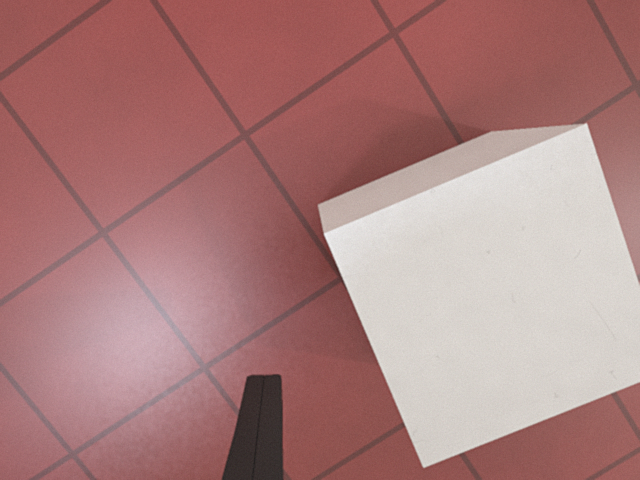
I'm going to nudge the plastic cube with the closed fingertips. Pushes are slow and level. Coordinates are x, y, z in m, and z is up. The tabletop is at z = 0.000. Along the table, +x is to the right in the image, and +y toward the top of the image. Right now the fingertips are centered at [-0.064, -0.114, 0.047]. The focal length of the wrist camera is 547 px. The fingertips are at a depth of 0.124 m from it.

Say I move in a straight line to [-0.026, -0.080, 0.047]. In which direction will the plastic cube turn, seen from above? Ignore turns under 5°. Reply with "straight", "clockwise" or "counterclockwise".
clockwise
